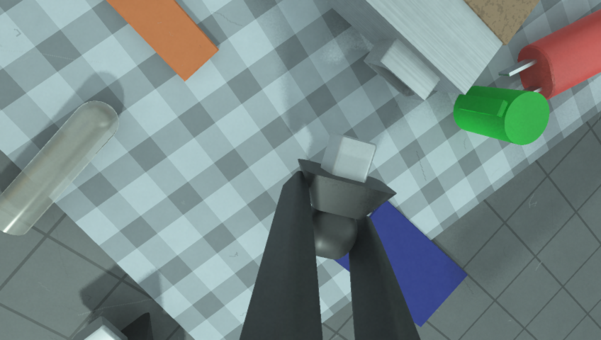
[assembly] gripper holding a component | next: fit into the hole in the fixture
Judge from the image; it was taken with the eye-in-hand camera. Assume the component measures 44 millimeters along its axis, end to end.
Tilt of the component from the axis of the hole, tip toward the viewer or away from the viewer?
Toward
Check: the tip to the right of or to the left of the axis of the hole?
Right
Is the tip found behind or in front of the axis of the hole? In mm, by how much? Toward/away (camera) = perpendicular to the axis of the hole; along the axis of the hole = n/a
0.3 mm behind
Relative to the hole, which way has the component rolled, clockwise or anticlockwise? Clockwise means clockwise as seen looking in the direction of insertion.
Anticlockwise
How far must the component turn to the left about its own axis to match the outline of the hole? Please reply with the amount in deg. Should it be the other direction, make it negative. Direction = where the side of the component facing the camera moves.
-8
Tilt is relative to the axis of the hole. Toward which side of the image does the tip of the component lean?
Left
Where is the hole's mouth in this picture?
(393, 80)
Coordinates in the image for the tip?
(356, 139)
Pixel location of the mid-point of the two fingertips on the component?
(328, 201)
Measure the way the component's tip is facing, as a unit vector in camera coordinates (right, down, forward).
[0.28, -0.94, -0.18]
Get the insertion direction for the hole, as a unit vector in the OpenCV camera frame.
[0.58, -0.81, -0.06]
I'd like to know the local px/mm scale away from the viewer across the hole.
0.7
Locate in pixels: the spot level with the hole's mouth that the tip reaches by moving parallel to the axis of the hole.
(397, 83)
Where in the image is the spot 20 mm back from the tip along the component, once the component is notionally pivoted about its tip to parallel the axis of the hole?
(324, 184)
